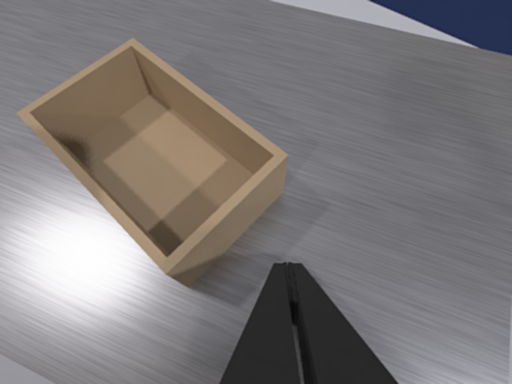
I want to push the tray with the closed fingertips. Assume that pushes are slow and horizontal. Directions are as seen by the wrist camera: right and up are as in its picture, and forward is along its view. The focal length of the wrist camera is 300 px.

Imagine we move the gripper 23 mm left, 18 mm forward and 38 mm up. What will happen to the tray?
It slides, and turns counterclockwise by about 10° (seen from above).
